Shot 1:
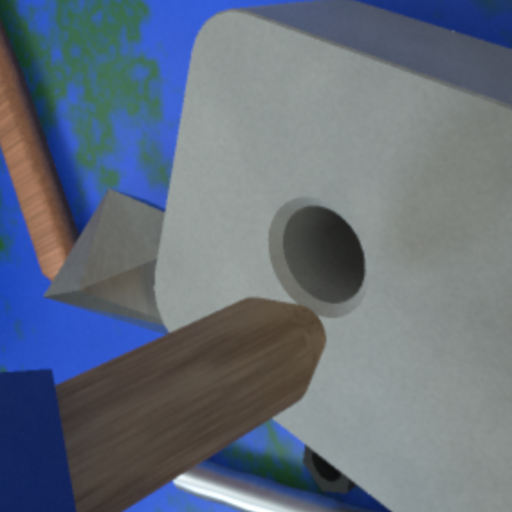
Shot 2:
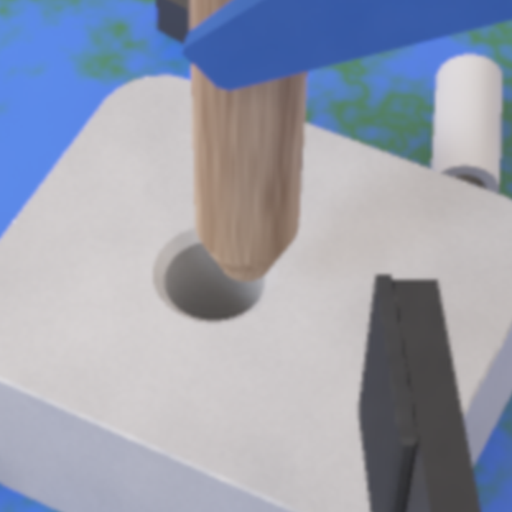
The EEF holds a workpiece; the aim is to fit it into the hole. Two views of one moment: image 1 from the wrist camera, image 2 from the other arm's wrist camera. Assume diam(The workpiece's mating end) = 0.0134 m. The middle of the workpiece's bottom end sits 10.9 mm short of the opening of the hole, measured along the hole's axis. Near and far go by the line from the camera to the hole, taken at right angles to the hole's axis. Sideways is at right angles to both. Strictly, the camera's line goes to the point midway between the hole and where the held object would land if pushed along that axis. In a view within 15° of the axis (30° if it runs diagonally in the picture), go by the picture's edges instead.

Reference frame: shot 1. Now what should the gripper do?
Move the workpiece 0.008 m toward the top of the picture and 0.001 m to the far side. Then slide it straight in.
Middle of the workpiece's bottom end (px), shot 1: (304, 330)
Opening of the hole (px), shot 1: (316, 257)
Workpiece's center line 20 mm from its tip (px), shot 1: (201, 386)
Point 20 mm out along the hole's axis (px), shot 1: (225, 297)
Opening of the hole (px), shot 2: (214, 273)
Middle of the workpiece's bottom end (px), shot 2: (246, 261)
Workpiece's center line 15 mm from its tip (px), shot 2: (247, 185)
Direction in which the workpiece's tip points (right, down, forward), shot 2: [0.04, 0.56, 0.83]
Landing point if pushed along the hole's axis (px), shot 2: (245, 311)
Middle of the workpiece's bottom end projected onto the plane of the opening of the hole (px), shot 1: (350, 305)

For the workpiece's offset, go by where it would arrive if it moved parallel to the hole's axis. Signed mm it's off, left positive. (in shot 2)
-4 mm

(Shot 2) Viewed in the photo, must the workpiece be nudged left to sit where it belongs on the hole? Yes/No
Yes
